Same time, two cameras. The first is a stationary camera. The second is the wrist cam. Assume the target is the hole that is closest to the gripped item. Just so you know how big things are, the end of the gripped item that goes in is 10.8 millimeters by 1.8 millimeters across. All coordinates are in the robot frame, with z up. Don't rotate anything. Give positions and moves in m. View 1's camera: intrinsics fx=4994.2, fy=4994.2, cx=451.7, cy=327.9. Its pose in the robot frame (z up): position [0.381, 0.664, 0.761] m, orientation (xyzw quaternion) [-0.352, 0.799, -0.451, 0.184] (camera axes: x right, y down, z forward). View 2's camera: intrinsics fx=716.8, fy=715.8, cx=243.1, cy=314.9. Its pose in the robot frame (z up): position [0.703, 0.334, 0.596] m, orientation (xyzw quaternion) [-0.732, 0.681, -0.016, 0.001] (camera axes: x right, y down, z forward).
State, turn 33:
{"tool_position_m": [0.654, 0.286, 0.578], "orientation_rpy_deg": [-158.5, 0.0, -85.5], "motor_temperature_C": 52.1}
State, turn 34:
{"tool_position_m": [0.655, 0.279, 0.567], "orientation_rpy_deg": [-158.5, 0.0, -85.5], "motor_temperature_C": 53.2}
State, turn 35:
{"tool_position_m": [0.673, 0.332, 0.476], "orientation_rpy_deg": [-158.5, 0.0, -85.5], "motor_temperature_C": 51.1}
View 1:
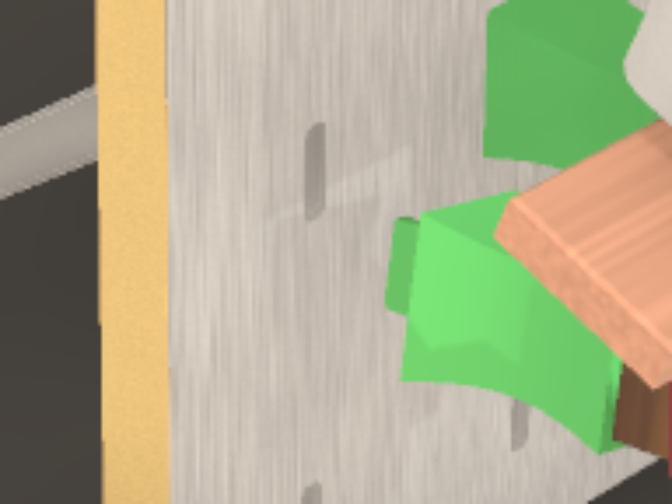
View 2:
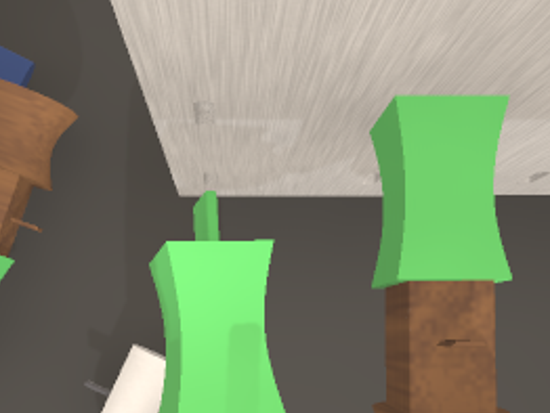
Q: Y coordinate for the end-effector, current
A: 0.332
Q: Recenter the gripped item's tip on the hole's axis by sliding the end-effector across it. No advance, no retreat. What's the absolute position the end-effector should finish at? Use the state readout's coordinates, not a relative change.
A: [0.673, 0.332, 0.482]
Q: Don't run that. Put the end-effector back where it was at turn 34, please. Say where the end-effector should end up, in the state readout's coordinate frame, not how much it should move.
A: [0.655, 0.279, 0.567]
